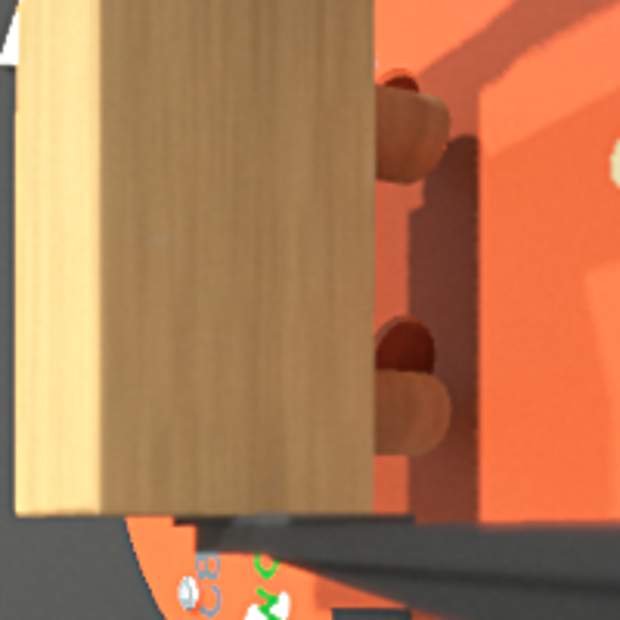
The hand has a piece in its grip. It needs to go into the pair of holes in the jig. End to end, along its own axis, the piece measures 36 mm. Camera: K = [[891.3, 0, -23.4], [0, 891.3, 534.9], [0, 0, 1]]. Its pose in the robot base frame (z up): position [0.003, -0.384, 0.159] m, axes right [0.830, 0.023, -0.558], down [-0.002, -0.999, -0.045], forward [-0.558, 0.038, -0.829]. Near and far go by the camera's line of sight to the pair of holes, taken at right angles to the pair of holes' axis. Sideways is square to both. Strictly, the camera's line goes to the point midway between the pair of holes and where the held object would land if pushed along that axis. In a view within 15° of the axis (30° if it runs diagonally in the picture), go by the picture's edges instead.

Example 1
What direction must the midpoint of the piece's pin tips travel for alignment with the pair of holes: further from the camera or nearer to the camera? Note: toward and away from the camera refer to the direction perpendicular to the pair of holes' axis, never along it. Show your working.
Leading end at [421, 278], pair of holes at [391, 240]
Gap along the axis ≈ 3.0 mm
Pushed straight in, it lands at [448, 281]
Its miss has a component of 66.6 px nearer to the camera
Scale that way ≈ 7.81 px/mm
Offset = 66.6 / 7.81 = 8.5 mm
Answer: further
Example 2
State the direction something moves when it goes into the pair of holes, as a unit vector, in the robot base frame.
[0.62, 0.03, -0.79]
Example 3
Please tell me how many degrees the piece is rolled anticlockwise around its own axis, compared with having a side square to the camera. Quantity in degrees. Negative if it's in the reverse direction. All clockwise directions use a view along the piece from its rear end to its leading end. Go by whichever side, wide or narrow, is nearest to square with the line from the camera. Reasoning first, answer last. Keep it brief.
Across its leading end, its midline runs from [421, 455] to [421, 102]
Square to the camera, that would run from [375, 449] to [474, 84]
So it's rolled about 20° anticlockwise
Answer: 20
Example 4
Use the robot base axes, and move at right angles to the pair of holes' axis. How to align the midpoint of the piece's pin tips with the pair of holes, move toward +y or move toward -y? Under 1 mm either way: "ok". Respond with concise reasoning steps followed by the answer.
Move toward the bottom of the picture ≈ -3.1 mm, along [-0.29, -0.92, -0.26]
Move further from the camera ≈ 8.5 mm, along [-0.73, 0.39, -0.56]
y: -3.1 × -0.92 + 8.5 × 0.39 = 6.2 mm
Answer: +y
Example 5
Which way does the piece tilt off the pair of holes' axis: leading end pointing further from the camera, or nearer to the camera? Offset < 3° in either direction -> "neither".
neither
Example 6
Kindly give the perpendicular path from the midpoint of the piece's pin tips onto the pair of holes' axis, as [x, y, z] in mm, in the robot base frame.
[-5.4, 6.1, -3.9]
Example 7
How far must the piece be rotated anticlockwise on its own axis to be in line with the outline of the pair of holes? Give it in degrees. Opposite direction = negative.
4
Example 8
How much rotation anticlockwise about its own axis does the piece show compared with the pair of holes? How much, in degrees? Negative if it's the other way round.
-4
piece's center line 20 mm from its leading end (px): [230, 255]
